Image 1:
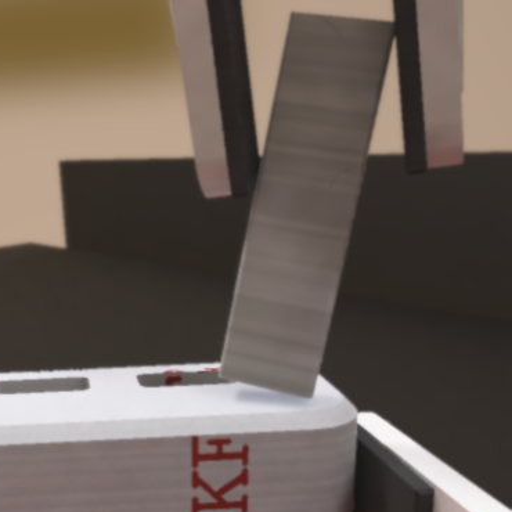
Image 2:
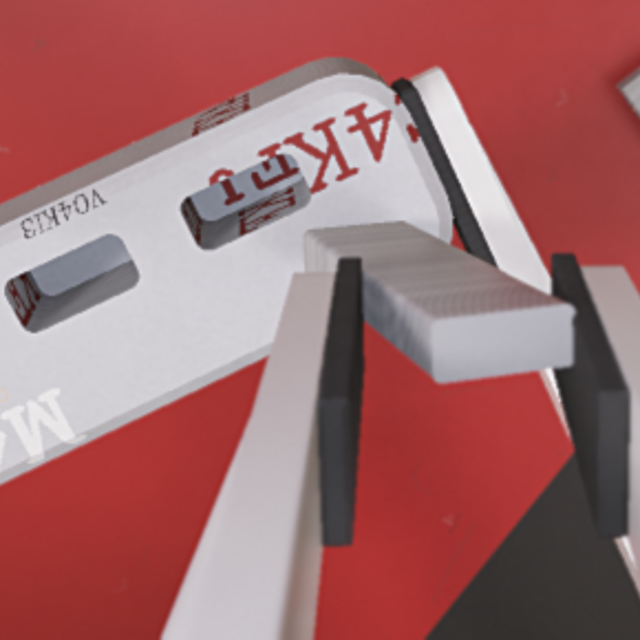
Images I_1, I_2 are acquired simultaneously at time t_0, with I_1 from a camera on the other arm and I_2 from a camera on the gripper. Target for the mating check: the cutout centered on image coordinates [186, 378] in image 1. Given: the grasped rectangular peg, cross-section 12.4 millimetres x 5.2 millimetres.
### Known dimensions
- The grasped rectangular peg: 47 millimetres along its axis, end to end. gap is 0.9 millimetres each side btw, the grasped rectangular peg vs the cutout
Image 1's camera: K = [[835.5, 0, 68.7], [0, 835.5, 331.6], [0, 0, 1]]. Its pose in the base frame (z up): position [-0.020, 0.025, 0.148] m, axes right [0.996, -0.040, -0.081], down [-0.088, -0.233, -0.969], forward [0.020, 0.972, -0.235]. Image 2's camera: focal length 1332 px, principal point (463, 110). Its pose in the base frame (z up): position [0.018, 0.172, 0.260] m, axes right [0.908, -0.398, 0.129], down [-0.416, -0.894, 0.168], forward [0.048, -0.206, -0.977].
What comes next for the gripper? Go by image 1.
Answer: Tilt the grasped rectangular peg's tail end 10° to the left and 2° nearer to the camera, pivoting on its tip. Twist it 23° anticlockwise, as seen from its tail end. Shift the grasped rectangular peg 11 mm to the left and 8 mm further from the camera. Then slide it straight in.
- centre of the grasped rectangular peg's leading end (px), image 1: (266, 383)
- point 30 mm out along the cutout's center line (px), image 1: (185, 169)
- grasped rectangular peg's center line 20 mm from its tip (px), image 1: (297, 236)
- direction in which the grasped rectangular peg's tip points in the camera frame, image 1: [-0.15, 0.96, 0.23]
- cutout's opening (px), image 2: (246, 202)
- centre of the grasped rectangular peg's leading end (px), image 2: (357, 247)
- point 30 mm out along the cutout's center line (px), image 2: (249, 274)
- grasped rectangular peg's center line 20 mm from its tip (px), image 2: (408, 280)
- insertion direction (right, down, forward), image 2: [-0.17, -0.15, 0.97]
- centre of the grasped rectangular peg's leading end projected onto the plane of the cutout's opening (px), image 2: (355, 243)
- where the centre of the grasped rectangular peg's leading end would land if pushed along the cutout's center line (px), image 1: (266, 396)
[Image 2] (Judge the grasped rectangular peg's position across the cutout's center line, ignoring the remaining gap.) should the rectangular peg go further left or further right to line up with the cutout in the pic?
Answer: further left
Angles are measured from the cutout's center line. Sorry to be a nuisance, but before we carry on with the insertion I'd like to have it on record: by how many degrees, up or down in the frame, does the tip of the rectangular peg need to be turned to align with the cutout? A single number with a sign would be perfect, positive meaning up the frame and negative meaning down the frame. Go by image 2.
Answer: +4°
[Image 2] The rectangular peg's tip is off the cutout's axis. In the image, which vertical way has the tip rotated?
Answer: Down
